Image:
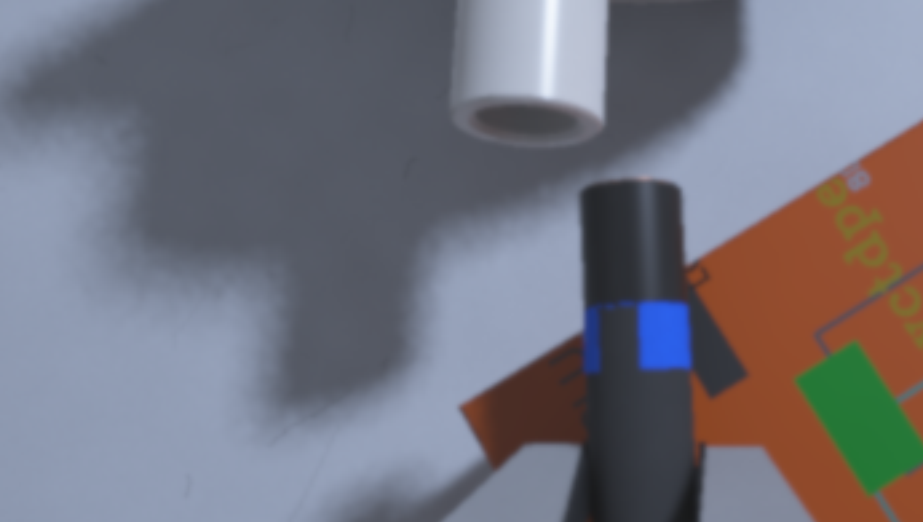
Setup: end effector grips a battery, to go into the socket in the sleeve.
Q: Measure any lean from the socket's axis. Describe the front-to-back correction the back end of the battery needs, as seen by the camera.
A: Leaning toward the camera

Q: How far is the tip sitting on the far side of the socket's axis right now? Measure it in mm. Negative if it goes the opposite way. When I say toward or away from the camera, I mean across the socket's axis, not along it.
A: -11.0

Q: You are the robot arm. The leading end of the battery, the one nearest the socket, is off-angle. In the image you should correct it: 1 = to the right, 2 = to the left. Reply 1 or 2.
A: 1

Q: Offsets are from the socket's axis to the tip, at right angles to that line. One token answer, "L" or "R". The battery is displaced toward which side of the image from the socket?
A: R
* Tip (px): (630, 188)
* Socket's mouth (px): (526, 124)
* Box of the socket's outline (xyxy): [474, 107, 578, 140]
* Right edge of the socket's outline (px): (578, 127)
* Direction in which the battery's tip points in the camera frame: [-0.06, -0.99, 0.14]
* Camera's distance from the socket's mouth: 12.7 cm
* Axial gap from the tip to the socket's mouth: 9.8 mm
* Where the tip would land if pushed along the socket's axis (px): (633, 96)
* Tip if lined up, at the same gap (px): (522, 210)
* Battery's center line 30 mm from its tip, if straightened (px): (621, 489)
